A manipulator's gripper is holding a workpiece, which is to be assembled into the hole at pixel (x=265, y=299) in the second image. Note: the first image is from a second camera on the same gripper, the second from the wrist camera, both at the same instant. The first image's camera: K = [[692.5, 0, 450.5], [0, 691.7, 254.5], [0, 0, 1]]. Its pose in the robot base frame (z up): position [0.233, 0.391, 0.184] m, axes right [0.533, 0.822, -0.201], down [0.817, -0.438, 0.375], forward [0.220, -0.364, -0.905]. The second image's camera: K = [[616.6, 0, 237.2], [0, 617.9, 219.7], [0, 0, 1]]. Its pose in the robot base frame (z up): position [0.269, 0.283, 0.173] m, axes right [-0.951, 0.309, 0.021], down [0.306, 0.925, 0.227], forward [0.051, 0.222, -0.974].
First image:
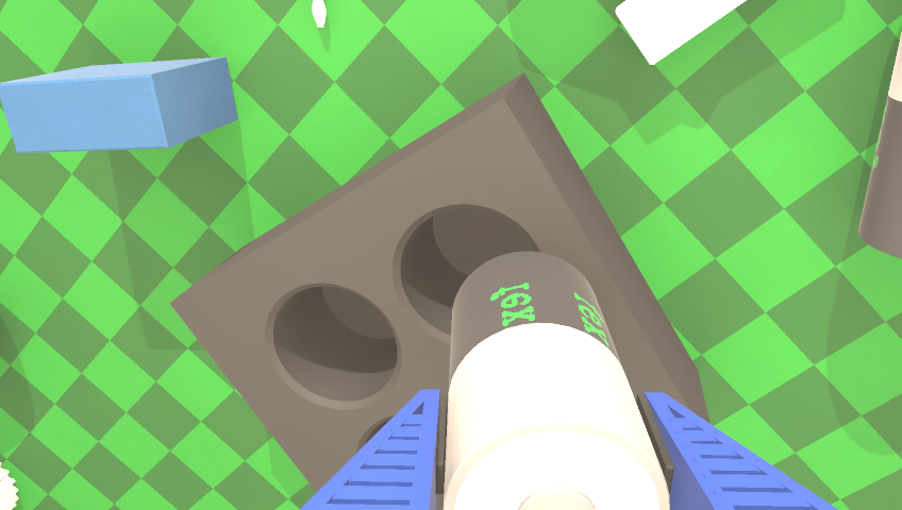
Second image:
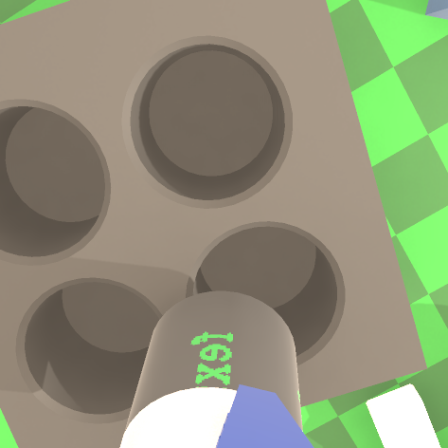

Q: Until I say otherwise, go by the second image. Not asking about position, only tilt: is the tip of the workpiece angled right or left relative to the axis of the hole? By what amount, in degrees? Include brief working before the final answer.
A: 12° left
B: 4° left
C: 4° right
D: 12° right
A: Tip at (222, 353)
20 mm back along its center line: (216, 413)
If it were straight, that would be at (222, 398)
The difference has a component of 6.8 px left
At about 5.11 px/mm, that's 6.8 / 5.11 = 1.3 mm
Its back end leans asin(1.3 / 20) = 4° that way, so its tip points right
So: C
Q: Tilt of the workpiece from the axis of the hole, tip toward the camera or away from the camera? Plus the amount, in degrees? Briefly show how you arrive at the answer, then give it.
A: If it were straight, the workpiece would be seen about 25° from end-on
It's seen about 35° from end-on
Its back end leans 35 - 25 = 10° away from the camera, so its tip points toward the camera
So: toward, 10°
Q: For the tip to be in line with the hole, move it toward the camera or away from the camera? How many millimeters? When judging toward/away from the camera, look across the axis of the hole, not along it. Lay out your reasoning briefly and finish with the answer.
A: The second image: tip at (222, 353), hole at (265, 299)
The first image: tip at (524, 317), hole at (468, 279)
Let g be the gap along the axis, d the offset away from the second image's camera, and s the offset to the right in the second image
s ≈ -10.7 mm
In the second image it looks 10.3 mm out along the axis: 0.35 g + 0.93 d + 0.1 s = 10.3
In the first image it looks 2.8 mm out along the axis: 0.44 g - 0.58 d - 0.68 s = 2.8
Solving: g = 4.0 mm, d = 10.7 mm
So: toward, 10.7 mm
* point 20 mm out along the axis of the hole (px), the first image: (450, 318)
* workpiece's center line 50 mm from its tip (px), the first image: (548, 465)
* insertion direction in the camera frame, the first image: [0.20, -0.37, 0.90]
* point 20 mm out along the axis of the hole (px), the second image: (272, 335)
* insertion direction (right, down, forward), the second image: [-0.02, -0.23, 0.97]
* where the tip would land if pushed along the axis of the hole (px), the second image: (222, 346)
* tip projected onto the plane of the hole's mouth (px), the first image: (526, 310)
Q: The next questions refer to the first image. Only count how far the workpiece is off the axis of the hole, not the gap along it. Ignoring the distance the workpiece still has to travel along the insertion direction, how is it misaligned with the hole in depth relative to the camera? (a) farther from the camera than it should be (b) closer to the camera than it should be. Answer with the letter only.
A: a
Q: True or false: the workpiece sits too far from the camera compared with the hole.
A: True
